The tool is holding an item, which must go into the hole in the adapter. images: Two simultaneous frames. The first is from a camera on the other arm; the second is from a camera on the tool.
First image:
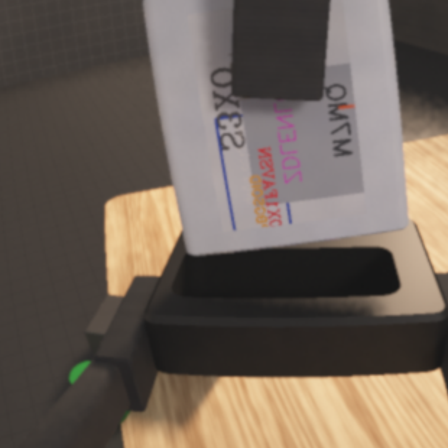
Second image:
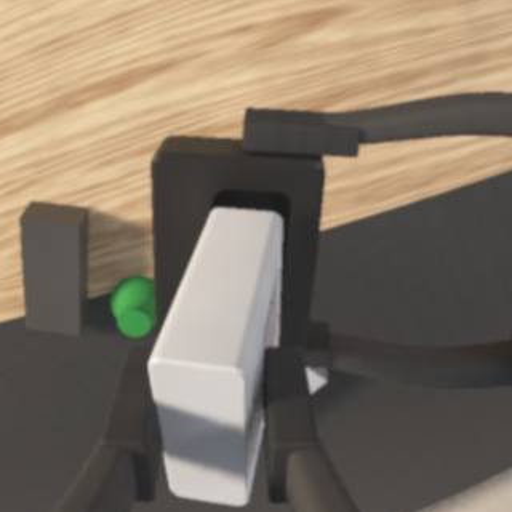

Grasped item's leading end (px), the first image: (297, 229)
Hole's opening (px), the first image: (286, 271)
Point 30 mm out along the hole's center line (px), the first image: (280, 150)
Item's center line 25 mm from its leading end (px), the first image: (281, 119)
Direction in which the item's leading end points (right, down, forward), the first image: [0.12, 0.97, 0.21]
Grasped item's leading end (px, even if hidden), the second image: (247, 284)
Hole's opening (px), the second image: (248, 272)
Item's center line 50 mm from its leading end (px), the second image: (207, 428)
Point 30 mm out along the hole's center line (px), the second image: (241, 334)
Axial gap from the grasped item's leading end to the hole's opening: 11.2 mm
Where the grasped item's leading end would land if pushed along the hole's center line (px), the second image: (249, 263)
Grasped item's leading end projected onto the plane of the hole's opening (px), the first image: (298, 271)
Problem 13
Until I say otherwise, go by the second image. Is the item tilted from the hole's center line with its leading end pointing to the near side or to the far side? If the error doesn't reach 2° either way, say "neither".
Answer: Near side
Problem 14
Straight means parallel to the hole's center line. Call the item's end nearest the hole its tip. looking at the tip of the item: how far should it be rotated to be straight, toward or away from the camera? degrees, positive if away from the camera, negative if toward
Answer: +6°
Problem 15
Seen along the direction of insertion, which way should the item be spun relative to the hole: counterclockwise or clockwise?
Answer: It should be spun clockwise.
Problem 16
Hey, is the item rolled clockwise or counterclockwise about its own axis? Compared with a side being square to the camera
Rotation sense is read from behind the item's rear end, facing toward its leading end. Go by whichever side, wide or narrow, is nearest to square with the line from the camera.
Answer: Counterclockwise
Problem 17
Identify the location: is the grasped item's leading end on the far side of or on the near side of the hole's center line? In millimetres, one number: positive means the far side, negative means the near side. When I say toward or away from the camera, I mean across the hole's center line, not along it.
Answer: -3.0
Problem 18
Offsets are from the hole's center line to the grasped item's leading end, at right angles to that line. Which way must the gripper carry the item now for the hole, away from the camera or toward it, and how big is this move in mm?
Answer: Away from the camera, 3.0 mm.
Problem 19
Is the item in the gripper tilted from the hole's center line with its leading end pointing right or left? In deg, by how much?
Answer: Right, 5°
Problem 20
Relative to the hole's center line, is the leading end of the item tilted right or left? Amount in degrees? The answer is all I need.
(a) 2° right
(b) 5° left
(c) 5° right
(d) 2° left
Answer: c
